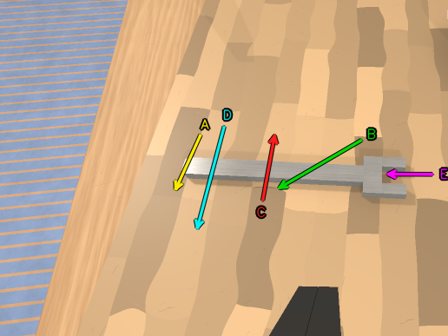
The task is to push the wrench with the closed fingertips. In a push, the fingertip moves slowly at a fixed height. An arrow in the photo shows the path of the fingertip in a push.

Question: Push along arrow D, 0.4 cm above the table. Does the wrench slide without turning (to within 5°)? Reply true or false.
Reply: false
